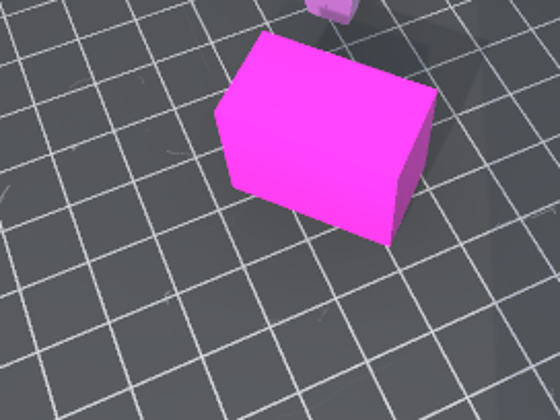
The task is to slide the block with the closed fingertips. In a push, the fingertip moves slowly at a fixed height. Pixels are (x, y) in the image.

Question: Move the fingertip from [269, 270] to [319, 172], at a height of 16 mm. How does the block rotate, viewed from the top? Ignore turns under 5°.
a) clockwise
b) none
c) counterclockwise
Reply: b

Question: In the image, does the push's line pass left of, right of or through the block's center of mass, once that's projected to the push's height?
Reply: Through it

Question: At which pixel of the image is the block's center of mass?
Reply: [328, 141]
